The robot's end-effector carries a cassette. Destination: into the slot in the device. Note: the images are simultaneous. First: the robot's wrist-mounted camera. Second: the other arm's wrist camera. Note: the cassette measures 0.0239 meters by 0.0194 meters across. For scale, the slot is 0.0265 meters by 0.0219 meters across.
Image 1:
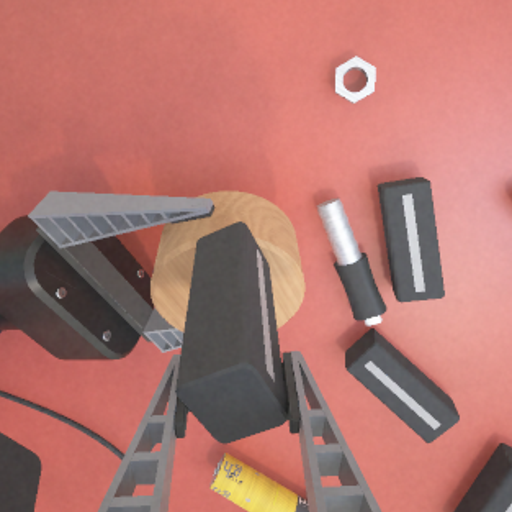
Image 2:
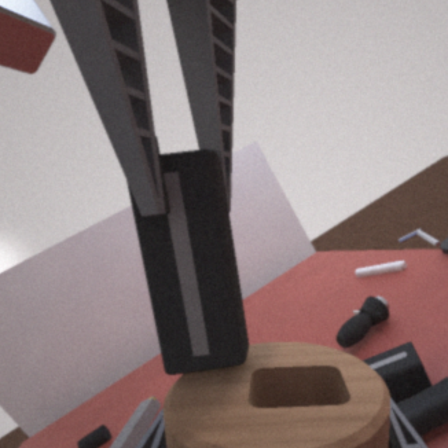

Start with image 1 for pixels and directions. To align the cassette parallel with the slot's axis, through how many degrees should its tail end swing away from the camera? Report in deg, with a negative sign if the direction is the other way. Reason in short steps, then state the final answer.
Tip at [233, 254]
50 mm back along its center line: [233, 371]
If it were straight, that would be at [233, 386]
The difference has a component of 13.5 px towards the camera
At about 2.23 px/mm, that's 13.5 / 2.23 = 6.1 mm
Its tail end leans asin(6.1 / 50) = 7° that way, so its tip points away from the camera
Answer: 7
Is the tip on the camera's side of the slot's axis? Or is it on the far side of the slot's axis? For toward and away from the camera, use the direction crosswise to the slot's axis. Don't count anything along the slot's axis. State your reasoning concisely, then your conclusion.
Image 1: tip at [233, 254], slot at [229, 307]
Image 2: tip at [210, 358], slot at [297, 384]
Let g be the gap along the axis, d the offset away from image 1's camera, and s the offset to the right in image 1
s ≈ 1.5 mm
In image 1 it looks -18.3 mm out along the axis: 0.76 g + 0.65 d = -18.3
In image 2 it looks 7.9 mm out along the axis: 0.87 g - 0.19 d + 0.45 s = 7.9
Solving: g = 1.7 mm, d = -30.2 mm
Answer: camera's side
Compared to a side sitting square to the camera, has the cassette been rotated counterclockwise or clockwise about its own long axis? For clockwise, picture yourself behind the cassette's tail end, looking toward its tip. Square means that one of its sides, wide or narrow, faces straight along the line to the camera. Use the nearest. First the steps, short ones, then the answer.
Across its tip, its midline runs from [211, 263] to [256, 244]
Square to the camera, that would run from [208, 254] to [258, 254]
So it's rolled about 26° counterclockwise
Answer: counterclockwise
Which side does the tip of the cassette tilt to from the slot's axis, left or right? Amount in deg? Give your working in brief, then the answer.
Tip at [233, 254]
50 mm back along its center line: [233, 371]
If it were straight, that would be at [233, 386]
The difference has a component of 0.4 px right
At about 3.93 px/mm, that's 0.4 / 3.93 = 0.1 mm
Its tail end leans asin(0.1 / 50) = 0° that way
Answer: 0°
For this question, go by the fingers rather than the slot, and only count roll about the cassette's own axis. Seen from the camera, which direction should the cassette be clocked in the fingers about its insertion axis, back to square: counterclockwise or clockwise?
clockwise
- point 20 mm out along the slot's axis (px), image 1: [228, 350]
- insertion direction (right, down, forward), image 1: [-0.05, -0.58, 0.81]
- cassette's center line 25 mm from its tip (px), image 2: [196, 281]
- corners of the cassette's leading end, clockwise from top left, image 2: [181, 353], [248, 344], [243, 365], [165, 376]
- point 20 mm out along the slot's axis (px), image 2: [297, 315]
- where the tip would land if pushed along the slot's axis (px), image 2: [210, 364]
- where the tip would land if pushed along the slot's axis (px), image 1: [233, 251]
